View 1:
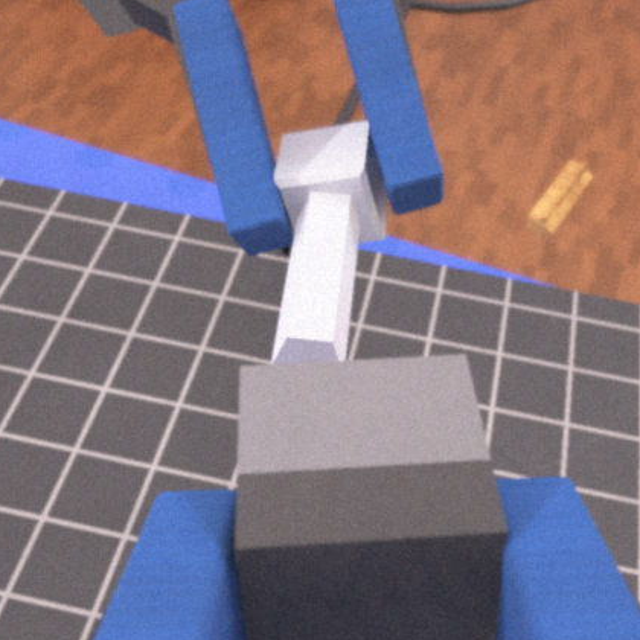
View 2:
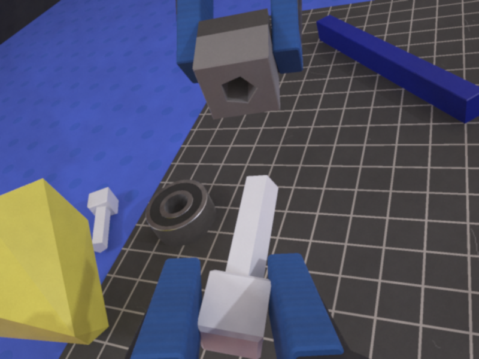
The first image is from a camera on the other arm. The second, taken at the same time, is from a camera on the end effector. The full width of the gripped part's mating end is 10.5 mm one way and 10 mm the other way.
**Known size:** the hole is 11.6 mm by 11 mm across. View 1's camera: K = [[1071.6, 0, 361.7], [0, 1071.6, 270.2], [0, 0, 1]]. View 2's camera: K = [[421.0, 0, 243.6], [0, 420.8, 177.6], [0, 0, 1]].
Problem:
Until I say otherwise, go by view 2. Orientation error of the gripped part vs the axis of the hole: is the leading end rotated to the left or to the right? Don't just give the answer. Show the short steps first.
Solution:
Leading end at (260, 185)
30 mm back along its center line: (244, 271)
If it were straight, that would be at (261, 275)
The difference has a component of 17.5 px to the left
At about 3.68 px/mm, that's 17.5 / 3.68 = 4.8 mm
Its tail end leans asin(4.8 / 30) = 9° that way, so its leading end points to the right
Final answer: Right
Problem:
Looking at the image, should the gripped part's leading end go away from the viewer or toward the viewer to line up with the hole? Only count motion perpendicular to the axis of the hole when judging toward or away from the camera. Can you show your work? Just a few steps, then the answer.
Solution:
View 2: leading end at (260, 185), hole at (238, 91)
View 1: leading end at (308, 361), hole at (354, 437)
Let g be the gap along the axis, d the offset away from view 2's camera, and s the offset to the right in view 2
s ≈ 7.5 mm
In view 2 it looks 28.7 mm out along the axis: 0.69 g + 0.73 d - 0.03 s = 28.7
In view 1 it looks 11.4 mm out along the axis: 0.7 g - 0.71 d - 0.11 s = 11.4
Solving: g = 29.4 mm, d = 11.8 mm
Final answer: Toward
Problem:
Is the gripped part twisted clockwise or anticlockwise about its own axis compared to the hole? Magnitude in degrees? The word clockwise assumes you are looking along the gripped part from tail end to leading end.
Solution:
Clockwise, 13°
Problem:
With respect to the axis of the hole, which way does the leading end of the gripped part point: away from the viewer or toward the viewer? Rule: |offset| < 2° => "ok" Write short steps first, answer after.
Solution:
If it were straight, the gripped part would be seen about 56° from end-on
It's seen about 52° from end-on
Its tail end leans 56 - 52 = 4° toward the viewer, so its leading end points away from the viewer
Final answer: Away
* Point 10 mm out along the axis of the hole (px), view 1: (348, 379)
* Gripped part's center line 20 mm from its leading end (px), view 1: (321, 270)
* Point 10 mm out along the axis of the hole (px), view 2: (237, 113)
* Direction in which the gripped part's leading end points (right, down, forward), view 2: [0.18, -0.77, 0.62]
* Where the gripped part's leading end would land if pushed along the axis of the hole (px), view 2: (260, 116)
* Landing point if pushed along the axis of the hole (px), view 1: (316, 518)
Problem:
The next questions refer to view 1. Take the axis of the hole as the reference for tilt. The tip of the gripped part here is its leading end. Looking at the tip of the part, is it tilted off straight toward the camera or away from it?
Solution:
Away
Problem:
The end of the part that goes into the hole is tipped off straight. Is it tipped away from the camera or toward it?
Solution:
away
